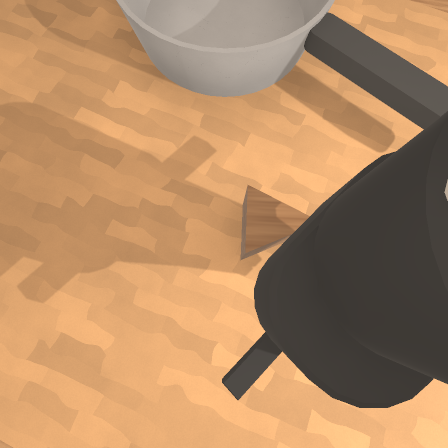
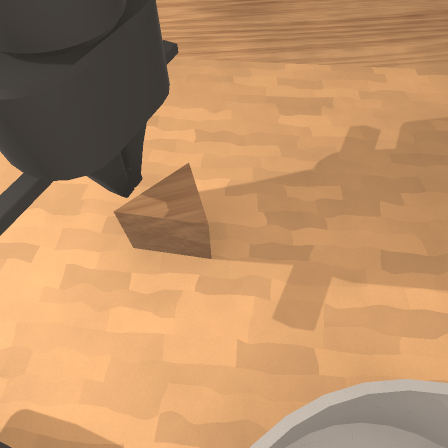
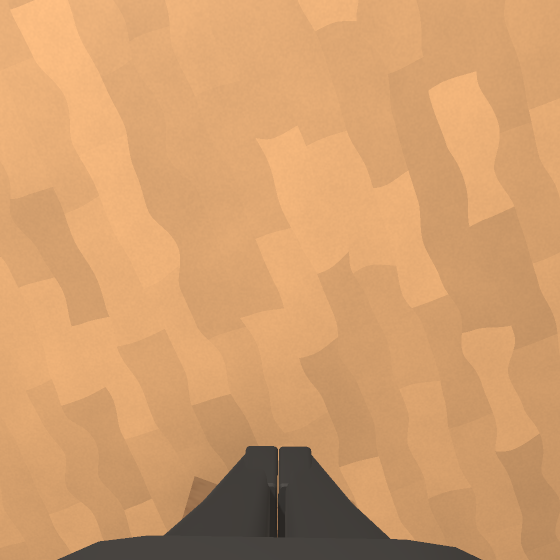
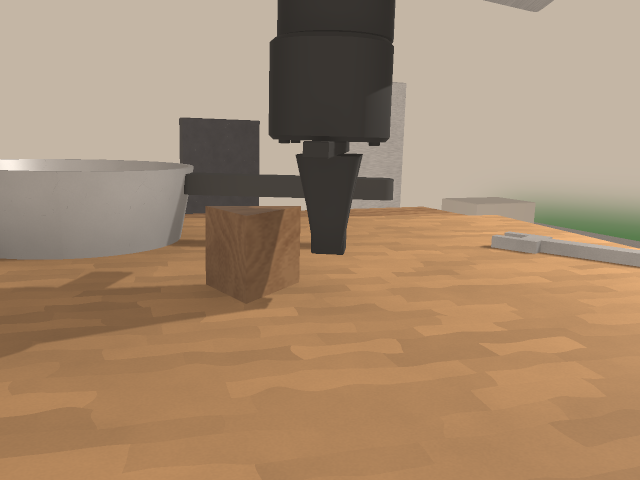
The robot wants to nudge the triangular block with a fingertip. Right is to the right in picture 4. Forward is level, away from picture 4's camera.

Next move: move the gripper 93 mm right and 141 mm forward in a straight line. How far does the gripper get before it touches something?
All the way
